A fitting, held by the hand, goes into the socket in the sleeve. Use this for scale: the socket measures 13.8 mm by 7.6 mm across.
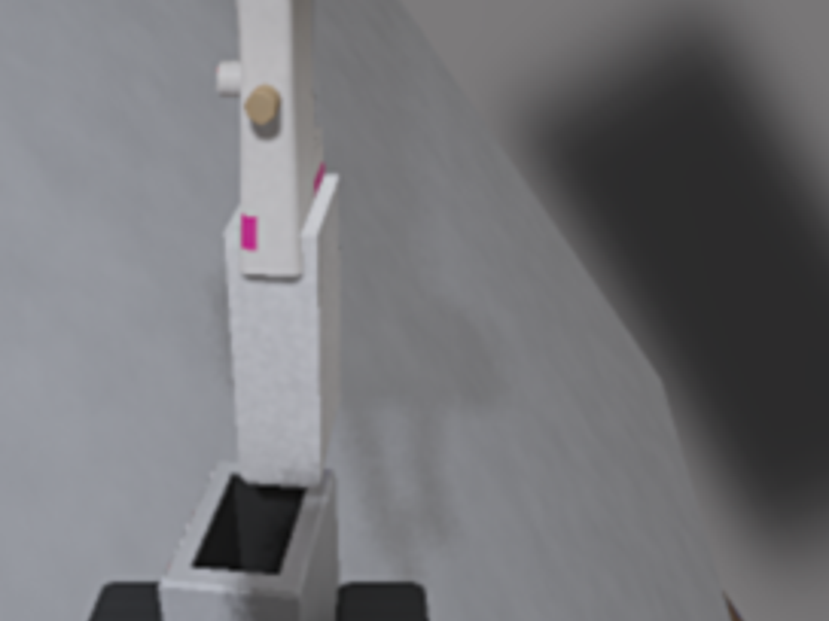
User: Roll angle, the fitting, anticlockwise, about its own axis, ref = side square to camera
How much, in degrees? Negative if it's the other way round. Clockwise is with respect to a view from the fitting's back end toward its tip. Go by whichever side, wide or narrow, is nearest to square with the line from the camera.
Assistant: -10.8
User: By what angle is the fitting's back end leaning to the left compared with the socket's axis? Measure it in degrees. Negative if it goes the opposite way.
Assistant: -1.2
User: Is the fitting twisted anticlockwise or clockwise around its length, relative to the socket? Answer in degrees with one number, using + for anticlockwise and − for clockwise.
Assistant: +2.0
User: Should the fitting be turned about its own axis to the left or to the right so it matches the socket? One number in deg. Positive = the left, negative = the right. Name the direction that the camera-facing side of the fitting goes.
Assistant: +2.0
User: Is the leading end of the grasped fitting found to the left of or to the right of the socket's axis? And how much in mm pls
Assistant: 4 mm right
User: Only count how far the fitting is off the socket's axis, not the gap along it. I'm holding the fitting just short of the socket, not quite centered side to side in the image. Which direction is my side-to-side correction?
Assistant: Leftward.
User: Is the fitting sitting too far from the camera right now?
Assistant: Yes
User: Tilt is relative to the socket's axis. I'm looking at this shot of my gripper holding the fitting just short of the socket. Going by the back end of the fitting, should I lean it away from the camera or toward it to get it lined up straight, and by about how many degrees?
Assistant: Away from the camera, 1.7°
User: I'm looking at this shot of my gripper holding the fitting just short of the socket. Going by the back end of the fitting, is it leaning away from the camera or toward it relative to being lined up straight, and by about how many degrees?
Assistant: Toward the camera, 1.7°
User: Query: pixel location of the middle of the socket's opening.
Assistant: (253, 520)
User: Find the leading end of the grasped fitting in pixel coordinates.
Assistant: (293, 446)
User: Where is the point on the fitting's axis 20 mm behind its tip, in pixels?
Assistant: (287, 260)
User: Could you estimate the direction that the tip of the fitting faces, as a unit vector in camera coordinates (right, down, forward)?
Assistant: [0.00, 0.88, 0.47]
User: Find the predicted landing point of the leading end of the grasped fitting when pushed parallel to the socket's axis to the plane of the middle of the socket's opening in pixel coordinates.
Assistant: (295, 481)
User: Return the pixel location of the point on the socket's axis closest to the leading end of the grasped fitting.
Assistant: (250, 484)
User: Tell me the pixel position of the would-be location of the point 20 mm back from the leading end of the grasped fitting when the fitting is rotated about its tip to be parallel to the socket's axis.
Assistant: (282, 258)
